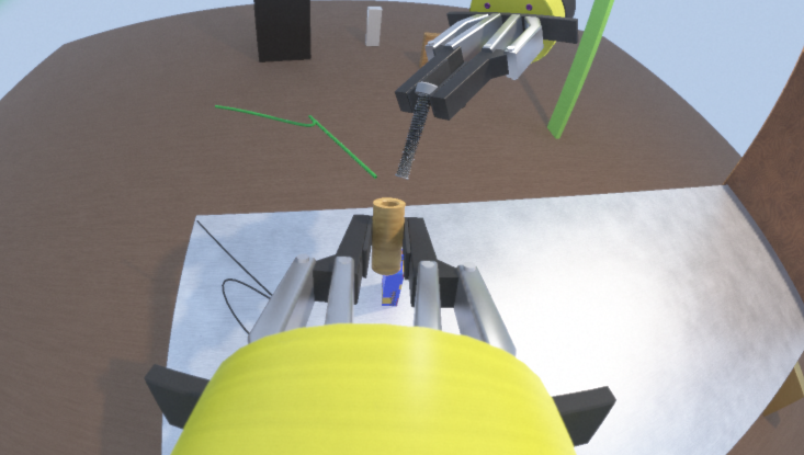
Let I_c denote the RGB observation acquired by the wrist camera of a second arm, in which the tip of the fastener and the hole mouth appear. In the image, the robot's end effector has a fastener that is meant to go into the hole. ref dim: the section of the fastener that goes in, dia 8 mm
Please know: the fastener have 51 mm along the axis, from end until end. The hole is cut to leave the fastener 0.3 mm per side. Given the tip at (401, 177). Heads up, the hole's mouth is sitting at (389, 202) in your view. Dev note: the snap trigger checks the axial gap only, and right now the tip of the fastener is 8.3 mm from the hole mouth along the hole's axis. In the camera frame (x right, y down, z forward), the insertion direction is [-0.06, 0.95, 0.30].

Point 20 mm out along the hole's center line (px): (391, 162)
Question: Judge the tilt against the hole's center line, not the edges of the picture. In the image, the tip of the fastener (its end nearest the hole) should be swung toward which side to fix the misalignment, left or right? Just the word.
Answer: right
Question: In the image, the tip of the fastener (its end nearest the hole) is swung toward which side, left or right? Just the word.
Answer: left
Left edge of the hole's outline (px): (380, 202)
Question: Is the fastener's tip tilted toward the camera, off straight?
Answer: Yes.
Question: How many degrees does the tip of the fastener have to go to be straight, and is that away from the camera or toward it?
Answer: 11°, away from the camera
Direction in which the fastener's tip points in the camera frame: [-0.29, 0.95, 0.10]
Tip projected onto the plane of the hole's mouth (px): (400, 192)
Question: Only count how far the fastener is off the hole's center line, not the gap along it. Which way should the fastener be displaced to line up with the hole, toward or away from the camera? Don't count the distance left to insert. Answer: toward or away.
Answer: toward
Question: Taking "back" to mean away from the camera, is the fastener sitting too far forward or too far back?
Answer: too far back
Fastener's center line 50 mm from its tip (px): (428, 86)
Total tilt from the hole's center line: 17°
